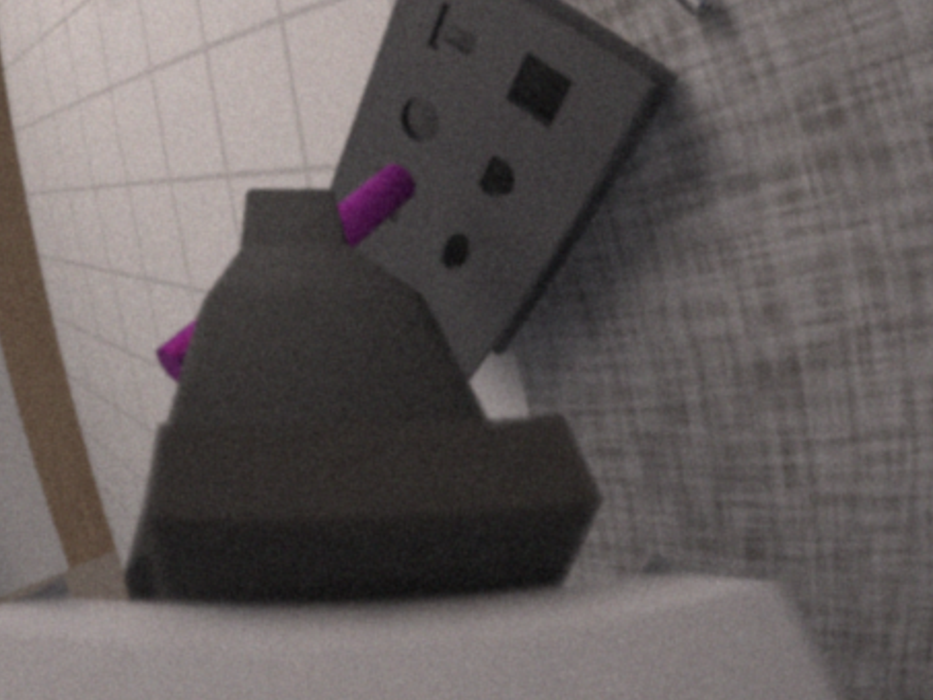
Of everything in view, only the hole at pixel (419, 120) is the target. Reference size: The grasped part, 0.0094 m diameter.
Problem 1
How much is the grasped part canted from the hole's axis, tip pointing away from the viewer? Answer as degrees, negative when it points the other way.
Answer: -5
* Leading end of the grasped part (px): [399, 181]
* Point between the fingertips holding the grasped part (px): [289, 265]
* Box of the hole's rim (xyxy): [400, 97, 438, 143]
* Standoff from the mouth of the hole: 15.1 mm
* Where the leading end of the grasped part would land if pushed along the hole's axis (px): [436, 166]
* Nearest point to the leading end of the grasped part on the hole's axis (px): [380, 132]
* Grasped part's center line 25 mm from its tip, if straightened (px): [324, 212]
